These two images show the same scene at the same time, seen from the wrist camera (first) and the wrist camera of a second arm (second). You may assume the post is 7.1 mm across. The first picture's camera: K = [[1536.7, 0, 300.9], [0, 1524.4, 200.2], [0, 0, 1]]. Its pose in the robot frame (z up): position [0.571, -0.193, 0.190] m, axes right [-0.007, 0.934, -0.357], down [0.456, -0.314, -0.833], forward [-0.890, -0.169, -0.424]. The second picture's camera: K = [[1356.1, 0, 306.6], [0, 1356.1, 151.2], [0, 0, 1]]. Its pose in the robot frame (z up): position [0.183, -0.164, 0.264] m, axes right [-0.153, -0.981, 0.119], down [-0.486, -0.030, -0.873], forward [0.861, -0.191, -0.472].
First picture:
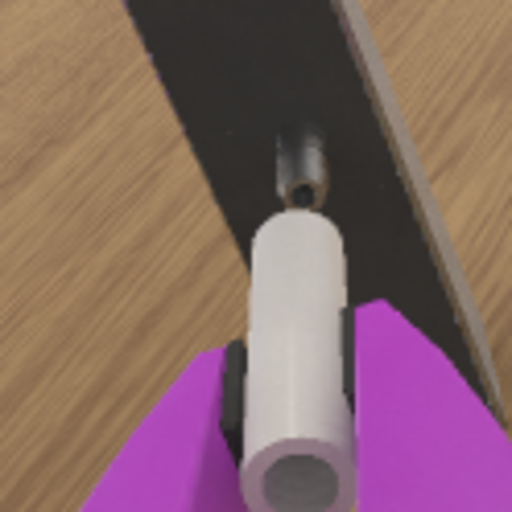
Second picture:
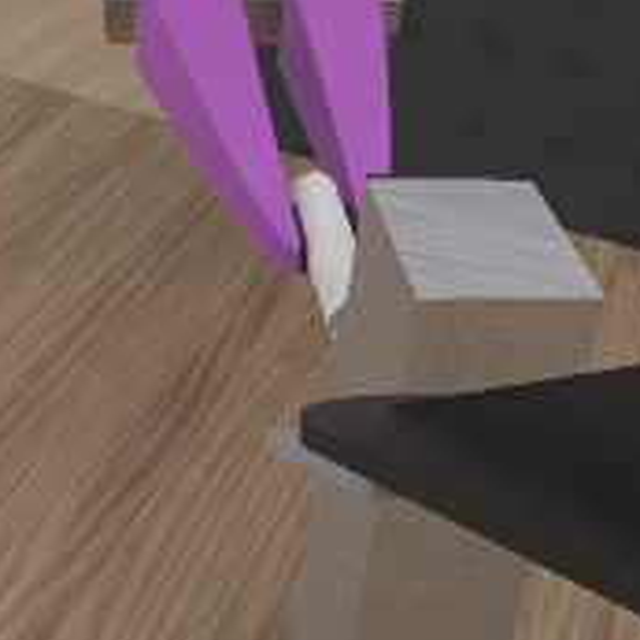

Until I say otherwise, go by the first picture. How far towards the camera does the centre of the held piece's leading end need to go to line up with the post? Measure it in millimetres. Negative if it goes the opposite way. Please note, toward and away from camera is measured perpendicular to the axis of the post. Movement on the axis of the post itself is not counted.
+0.3
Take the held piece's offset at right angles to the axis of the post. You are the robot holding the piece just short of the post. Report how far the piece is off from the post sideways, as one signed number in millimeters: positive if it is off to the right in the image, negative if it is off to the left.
-1.0 mm
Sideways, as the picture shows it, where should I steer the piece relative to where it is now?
Further right
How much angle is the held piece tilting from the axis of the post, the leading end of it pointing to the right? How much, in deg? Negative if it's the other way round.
+1
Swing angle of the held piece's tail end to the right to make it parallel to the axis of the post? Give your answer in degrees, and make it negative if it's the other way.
+1
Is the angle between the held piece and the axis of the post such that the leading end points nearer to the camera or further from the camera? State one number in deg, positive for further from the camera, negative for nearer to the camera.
+1
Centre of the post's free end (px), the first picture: (303, 196)
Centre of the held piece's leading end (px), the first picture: (298, 249)
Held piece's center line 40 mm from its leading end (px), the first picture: (299, 430)
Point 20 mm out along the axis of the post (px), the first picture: (307, 269)
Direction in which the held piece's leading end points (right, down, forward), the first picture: [-0.01, -0.43, 0.90]
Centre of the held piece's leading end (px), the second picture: (354, 320)
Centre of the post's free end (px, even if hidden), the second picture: (365, 364)
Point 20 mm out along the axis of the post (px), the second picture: (344, 304)
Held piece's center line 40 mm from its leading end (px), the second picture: (319, 214)
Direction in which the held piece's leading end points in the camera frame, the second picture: [0.17, 0.50, -0.85]
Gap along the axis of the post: 14.3 mm
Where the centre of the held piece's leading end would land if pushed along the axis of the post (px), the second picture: (370, 364)
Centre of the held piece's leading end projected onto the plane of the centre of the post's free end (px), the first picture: (296, 198)
